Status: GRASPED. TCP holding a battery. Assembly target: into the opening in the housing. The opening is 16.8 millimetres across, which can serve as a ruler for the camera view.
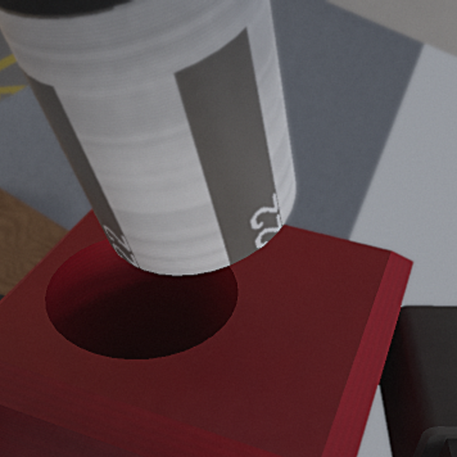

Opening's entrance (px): (142, 289)
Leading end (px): (198, 202)
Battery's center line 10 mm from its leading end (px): (161, 83)
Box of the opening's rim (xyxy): [45, 233, 238, 359]
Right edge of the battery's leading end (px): (295, 181)
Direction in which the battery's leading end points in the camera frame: [0.20, 0.57, 0.80]
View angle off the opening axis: 49 degrees
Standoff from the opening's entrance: 11 mm
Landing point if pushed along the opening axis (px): (199, 311)

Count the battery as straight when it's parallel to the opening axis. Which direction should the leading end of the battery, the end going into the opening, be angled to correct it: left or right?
left

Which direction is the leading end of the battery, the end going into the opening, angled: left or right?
right

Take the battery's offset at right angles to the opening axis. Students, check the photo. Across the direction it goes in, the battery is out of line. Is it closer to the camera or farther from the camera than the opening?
Closer

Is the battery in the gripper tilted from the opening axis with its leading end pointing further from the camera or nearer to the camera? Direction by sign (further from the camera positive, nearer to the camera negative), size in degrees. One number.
10

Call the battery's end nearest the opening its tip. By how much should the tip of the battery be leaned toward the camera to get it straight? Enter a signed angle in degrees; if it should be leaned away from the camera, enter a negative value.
10°
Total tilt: 17 degrees
